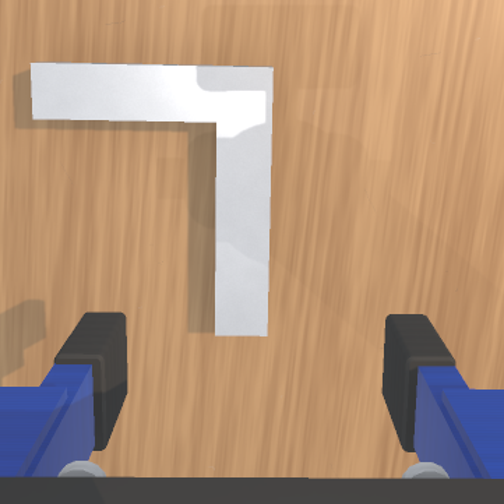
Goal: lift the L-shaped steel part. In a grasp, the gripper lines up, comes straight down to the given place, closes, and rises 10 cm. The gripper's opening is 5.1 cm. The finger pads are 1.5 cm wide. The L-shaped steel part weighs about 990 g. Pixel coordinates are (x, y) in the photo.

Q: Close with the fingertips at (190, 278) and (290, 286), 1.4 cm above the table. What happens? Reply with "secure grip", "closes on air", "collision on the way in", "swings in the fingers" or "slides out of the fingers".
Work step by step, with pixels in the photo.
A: Way in: clear.
The fingers overlap it by 0.7 cm from their tips.
Width at the pads: 2.7 cm
Once gripped, the pads press on it head-on.
Weight: about 990 g
Center of mass: (199, 158), 6.8 cm horizontally from the middle of where it's gripped
That's more twist than the pads can resist.
Answer: swings in the fingers
